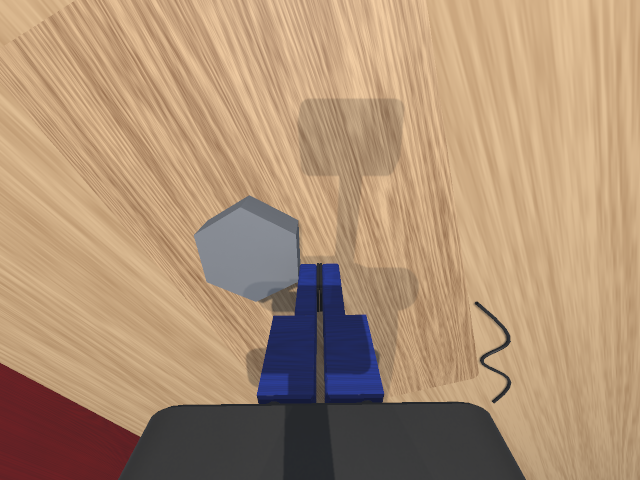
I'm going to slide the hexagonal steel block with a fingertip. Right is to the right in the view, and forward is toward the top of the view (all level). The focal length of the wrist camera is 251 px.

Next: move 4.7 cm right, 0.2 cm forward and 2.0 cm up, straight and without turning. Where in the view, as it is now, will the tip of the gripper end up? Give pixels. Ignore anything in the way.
(389, 288)

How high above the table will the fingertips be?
3.4 cm

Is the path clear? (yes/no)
yes
